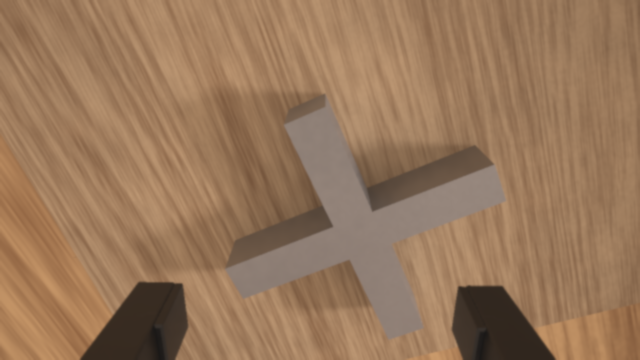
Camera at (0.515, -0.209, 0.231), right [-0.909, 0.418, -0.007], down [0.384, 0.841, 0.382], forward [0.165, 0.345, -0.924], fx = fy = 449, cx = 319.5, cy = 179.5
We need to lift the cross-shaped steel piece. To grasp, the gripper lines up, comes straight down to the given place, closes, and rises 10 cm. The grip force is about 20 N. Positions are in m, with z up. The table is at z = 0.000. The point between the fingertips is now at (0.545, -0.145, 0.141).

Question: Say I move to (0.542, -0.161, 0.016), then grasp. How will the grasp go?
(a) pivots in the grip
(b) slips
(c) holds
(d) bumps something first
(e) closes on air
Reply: a

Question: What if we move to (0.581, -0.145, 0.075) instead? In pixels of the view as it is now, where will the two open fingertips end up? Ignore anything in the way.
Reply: (155, 229) and (322, 230)
